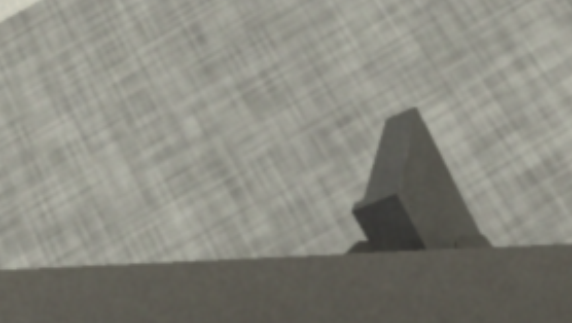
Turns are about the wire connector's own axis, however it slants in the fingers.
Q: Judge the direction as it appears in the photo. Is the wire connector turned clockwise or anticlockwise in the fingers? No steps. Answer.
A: Anticlockwise
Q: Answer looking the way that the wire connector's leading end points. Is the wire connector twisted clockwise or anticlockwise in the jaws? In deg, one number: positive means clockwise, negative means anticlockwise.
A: -20.6
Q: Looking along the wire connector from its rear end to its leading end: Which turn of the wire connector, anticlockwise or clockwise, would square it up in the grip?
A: Clockwise
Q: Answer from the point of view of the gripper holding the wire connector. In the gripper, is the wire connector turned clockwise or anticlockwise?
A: Anticlockwise
